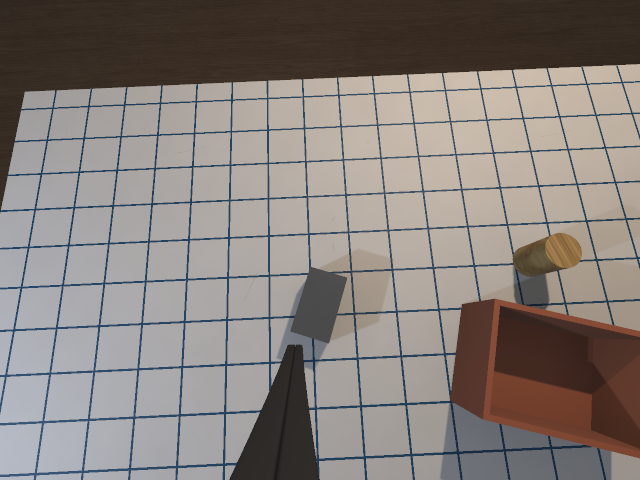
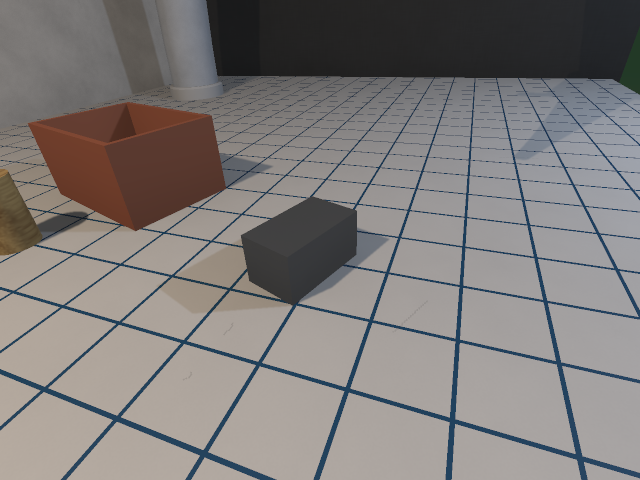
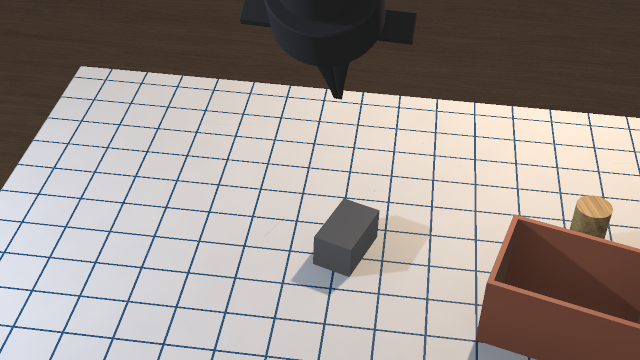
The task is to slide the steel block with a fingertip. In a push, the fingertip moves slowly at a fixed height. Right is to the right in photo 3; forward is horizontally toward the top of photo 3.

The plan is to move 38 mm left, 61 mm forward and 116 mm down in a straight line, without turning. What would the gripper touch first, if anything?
Nothing
